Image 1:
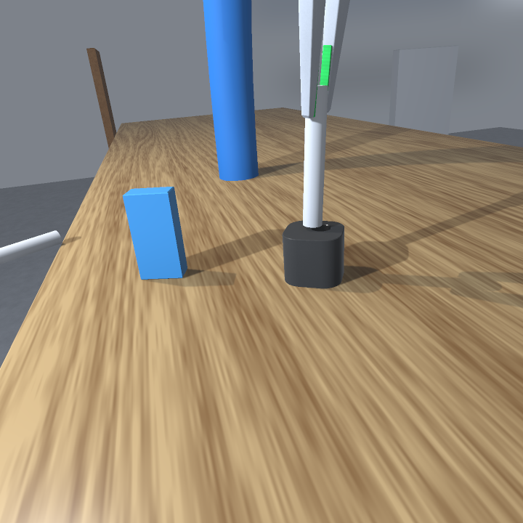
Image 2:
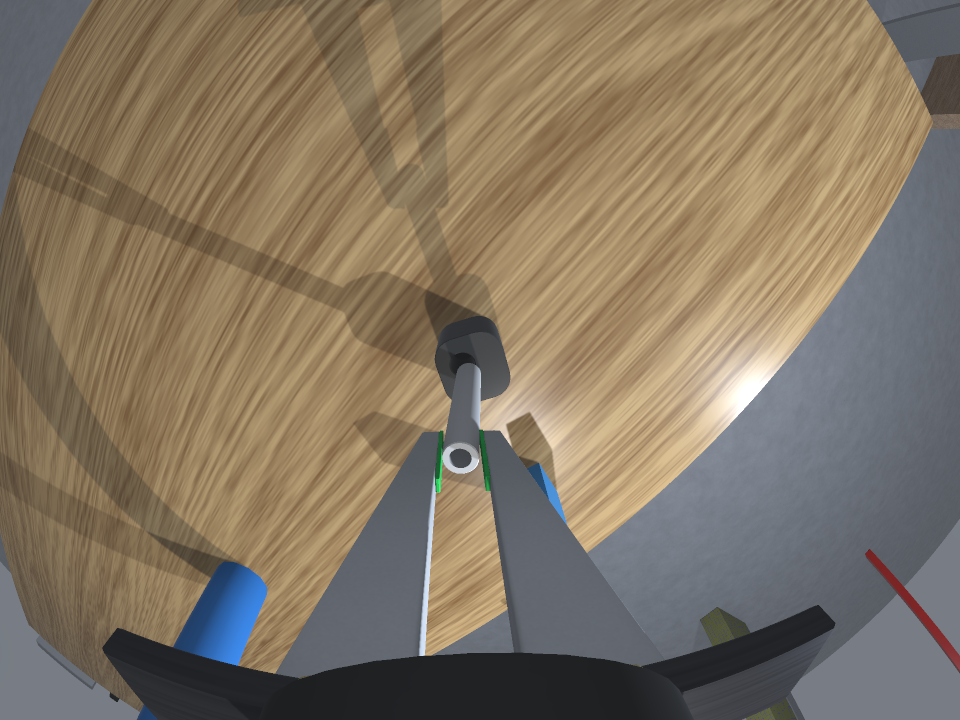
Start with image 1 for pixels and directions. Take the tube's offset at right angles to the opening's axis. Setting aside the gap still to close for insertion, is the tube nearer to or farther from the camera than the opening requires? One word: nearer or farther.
nearer
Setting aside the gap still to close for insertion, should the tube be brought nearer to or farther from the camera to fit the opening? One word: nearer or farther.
farther
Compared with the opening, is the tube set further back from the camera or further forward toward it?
Further forward
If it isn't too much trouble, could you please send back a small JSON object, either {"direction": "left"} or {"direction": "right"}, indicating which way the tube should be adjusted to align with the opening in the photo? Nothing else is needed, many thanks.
{"direction": "right"}
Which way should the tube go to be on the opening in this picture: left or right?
right
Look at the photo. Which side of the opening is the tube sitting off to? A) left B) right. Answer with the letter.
A
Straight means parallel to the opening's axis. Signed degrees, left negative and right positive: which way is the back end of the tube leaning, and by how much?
+2.8°
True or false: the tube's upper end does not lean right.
false
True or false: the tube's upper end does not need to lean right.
true
